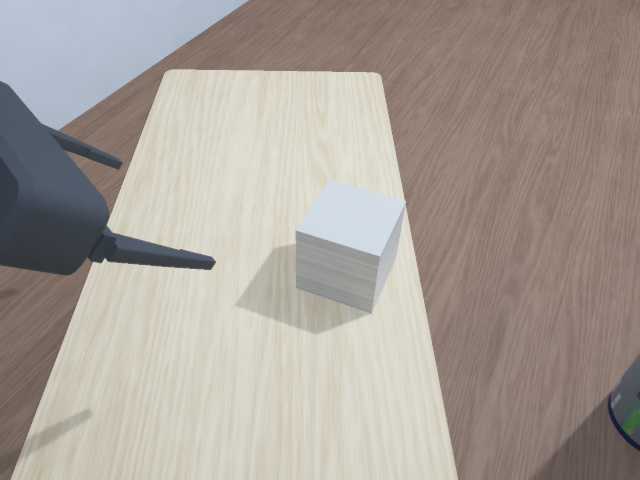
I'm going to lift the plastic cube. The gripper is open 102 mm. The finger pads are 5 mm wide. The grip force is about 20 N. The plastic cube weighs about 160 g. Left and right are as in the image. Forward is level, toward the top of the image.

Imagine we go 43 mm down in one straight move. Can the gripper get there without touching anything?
Yes
